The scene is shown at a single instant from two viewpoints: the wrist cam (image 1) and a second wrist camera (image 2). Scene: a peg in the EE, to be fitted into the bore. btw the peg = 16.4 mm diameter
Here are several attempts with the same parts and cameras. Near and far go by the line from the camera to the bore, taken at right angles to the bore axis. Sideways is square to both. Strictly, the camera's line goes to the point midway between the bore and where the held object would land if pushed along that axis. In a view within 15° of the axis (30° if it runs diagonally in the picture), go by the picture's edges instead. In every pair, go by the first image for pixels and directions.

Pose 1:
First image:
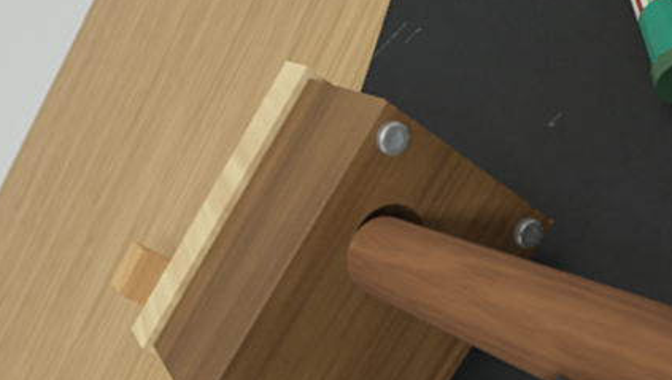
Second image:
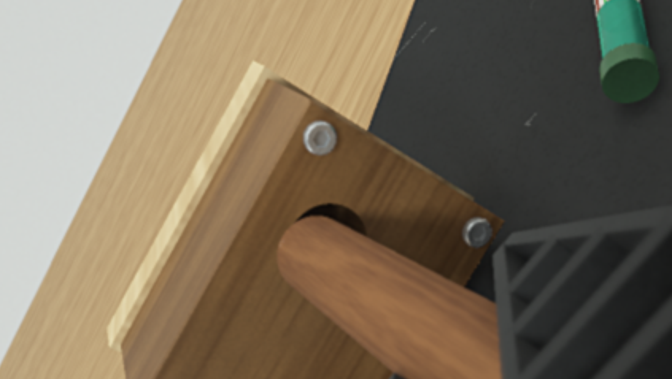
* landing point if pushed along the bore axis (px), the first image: (372,251)

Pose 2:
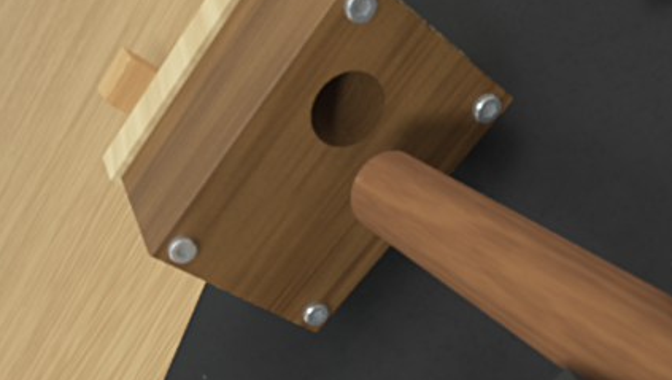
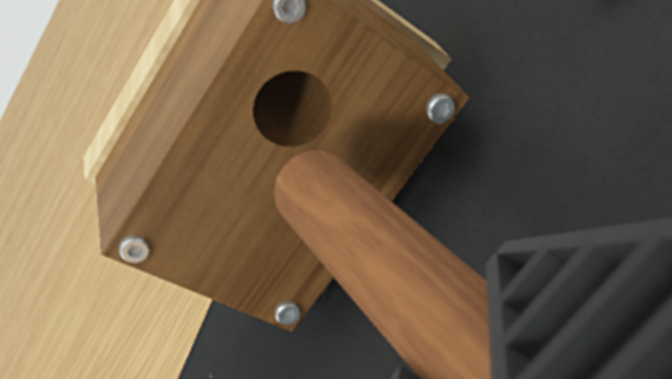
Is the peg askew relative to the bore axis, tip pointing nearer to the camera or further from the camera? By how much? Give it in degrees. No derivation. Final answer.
2° further
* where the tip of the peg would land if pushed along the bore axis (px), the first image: (338,136)

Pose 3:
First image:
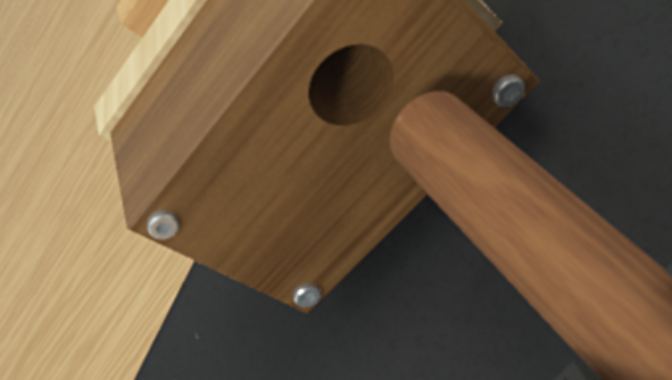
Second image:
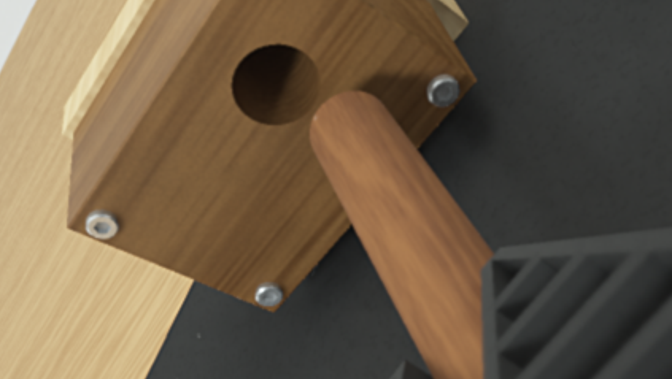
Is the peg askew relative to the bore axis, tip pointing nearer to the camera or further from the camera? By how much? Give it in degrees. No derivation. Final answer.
3° further
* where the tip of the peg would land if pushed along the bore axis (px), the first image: (407,101)

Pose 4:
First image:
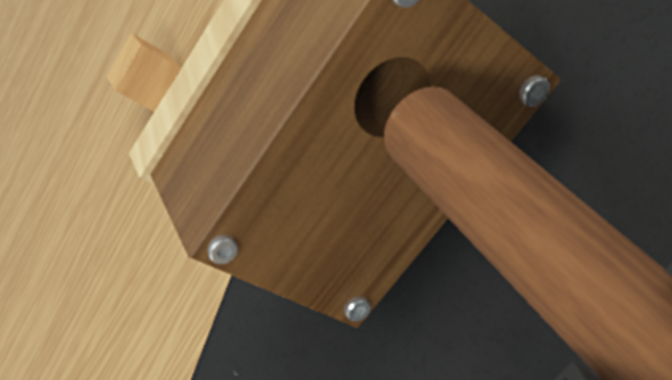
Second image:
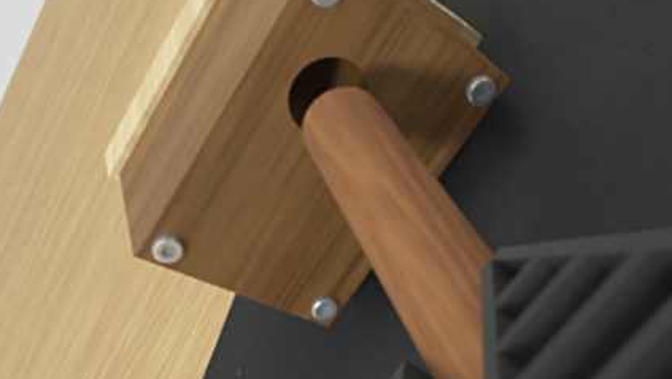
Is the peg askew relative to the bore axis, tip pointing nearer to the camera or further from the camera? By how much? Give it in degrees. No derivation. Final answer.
0°
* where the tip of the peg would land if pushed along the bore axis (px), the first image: (386,93)

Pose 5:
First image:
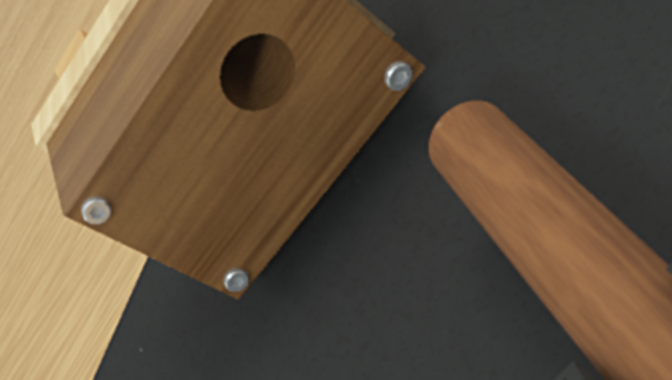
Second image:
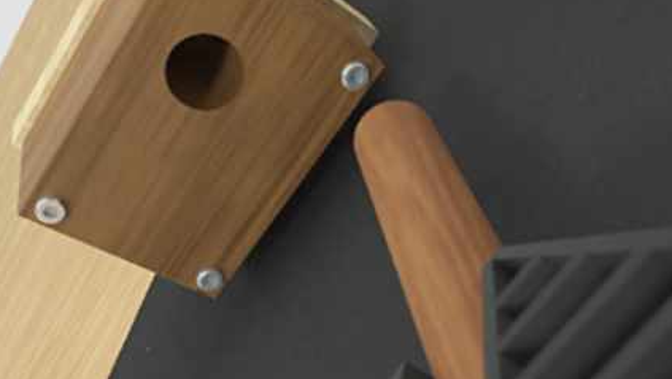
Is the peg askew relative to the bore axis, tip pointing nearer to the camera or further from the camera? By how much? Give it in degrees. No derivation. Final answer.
7° further
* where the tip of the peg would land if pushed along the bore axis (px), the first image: (388,68)

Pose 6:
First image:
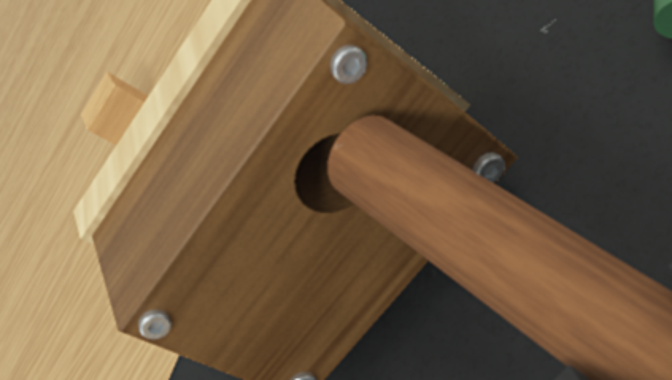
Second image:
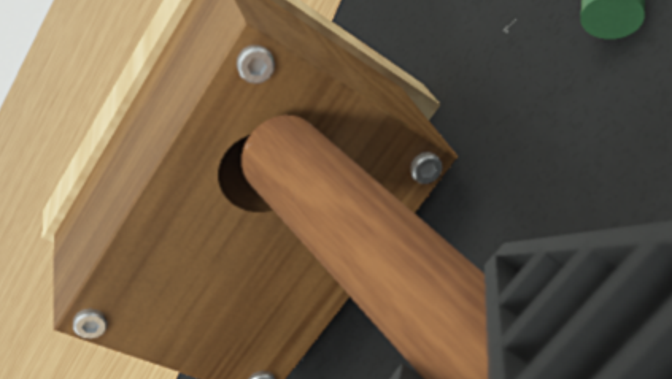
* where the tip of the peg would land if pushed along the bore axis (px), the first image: (352,146)
